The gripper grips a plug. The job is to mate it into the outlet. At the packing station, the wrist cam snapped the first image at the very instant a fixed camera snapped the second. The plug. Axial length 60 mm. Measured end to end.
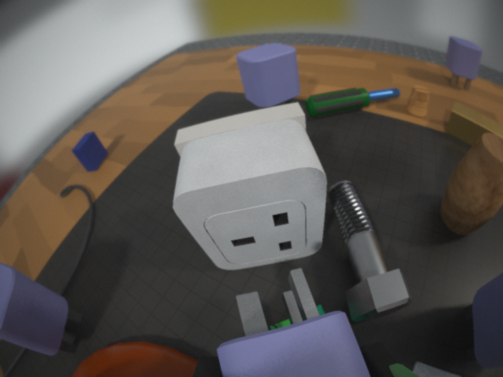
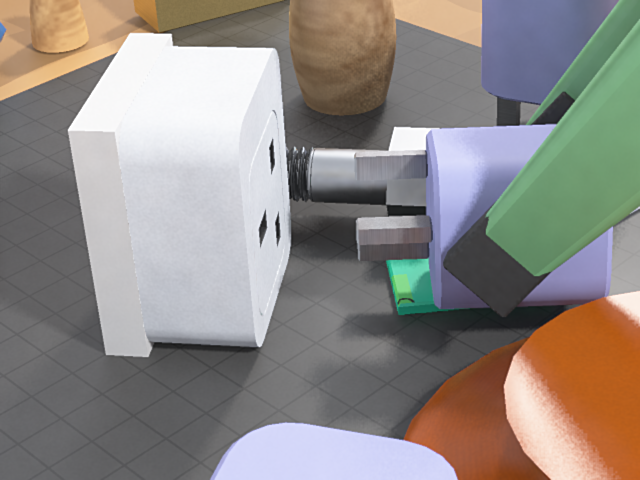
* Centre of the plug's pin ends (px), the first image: (266, 290)
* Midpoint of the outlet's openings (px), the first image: (260, 238)
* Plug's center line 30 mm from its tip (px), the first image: (289, 366)
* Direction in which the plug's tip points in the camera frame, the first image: [-0.24, -0.71, 0.66]
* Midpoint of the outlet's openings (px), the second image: (268, 212)
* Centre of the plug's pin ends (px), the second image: (356, 220)
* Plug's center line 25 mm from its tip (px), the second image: (456, 216)
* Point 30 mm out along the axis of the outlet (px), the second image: (386, 216)
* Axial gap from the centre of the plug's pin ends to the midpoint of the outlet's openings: 22.4 mm
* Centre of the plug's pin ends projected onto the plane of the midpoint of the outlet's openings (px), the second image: (268, 217)
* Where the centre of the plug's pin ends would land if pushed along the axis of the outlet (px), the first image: (259, 239)

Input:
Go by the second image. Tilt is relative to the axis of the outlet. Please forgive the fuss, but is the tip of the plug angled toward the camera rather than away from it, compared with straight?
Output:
Yes

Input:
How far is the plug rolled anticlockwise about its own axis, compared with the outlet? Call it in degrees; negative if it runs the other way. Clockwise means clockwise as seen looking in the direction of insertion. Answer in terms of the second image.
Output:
-11

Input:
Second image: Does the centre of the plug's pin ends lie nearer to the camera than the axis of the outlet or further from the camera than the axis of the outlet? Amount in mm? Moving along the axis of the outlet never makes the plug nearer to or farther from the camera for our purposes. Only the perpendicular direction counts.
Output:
Nearer, 0.4 mm

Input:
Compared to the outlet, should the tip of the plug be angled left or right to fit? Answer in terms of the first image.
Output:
Right.
